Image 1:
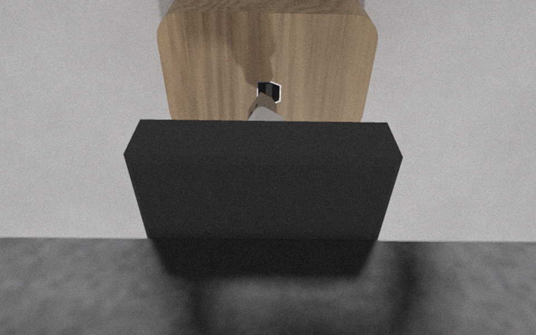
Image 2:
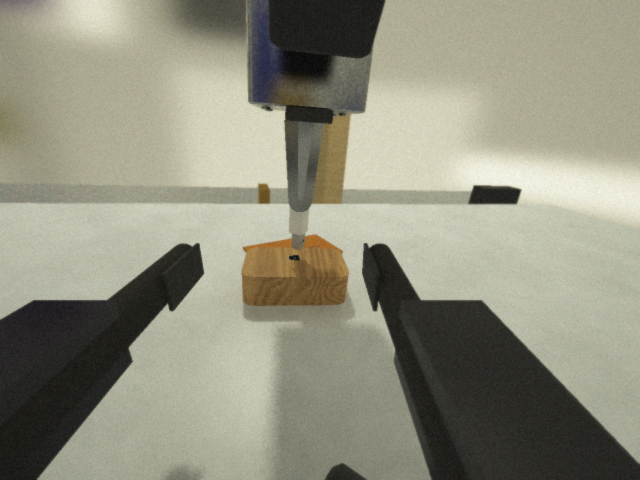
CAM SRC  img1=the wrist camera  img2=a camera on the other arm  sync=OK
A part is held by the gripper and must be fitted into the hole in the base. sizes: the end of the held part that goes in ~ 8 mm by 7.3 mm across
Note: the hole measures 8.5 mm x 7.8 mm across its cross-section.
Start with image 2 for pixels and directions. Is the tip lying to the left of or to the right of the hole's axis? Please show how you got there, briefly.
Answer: Tip at (297, 247), hole at (294, 257)
Gap along the axis ≈ 8.3 mm
Pushed straight in, it lands at (297, 257)
Its miss has a component of 2.6 px to the right
Scale that way ≈ 1.36 px/mm
Offset = 2.6 / 1.36 = 1.9 mm
Final answer: right

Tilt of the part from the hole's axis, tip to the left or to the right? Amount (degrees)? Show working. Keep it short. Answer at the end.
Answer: Tip at (297, 247)
20 mm back along its center line: (298, 221)
If it were straight, that would be at (298, 221)
The difference has a component of 0.2 px to the right
At about 1.43 px/mm, that's 0.2 / 1.43 = 0.1 mm
Its tail end leans asin(0.1 / 20) = 0° that way
Final answer: 0 degrees

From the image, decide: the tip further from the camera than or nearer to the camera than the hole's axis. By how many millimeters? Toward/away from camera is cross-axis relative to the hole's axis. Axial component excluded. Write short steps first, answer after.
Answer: Image 2: tip at (297, 247), hole at (294, 257)
Image 1: tip at (263, 105), hole at (268, 93)
Let g be the gap along the axis, d the offset away from image 2's camera, and s the offset to the right in image 2
s ≈ 1.9 mm
In image 2 it looks 7.5 mm out along the axis: 0.9 g + 0.44 d = 7.5
In image 1 it looks 4.0 mm out along the axis: 0.48 g + 0.88 d - 0.07 s = 4.0
Solving: g = 8.2 mm, d = 0.2 mm
Final answer: further, 0.2 mm

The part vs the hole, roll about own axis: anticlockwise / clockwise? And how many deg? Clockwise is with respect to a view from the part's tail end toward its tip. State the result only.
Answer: clockwise, 31 degrees
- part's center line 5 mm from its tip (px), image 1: (263, 113)
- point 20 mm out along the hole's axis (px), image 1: (269, 123)
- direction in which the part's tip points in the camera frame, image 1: [0.00, -0.66, 0.75]
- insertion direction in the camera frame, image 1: [0.00, -0.64, 0.77]
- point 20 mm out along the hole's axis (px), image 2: (295, 232)
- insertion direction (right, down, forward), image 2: [-0.07, 0.92, 0.38]
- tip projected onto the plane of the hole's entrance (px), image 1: (263, 93)

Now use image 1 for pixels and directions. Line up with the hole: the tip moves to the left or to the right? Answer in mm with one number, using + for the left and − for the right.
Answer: -1.9
